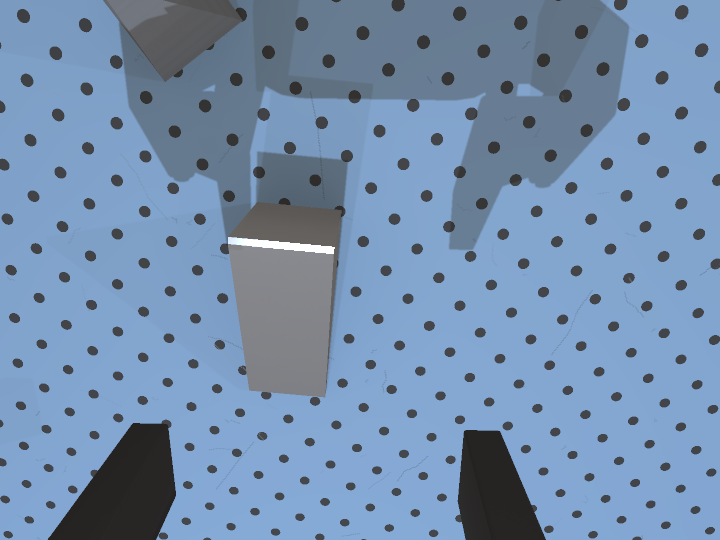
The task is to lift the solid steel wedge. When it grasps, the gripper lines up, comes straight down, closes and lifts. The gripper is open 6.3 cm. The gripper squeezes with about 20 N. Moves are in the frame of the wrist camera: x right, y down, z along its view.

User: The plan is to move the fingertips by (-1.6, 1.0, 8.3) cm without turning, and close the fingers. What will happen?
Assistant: The fingers miss it, and close on air.

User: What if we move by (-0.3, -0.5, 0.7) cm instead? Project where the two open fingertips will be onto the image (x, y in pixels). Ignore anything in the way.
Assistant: (167, 427) and (440, 432)

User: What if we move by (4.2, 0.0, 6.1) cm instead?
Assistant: (363, 398) and (556, 402)
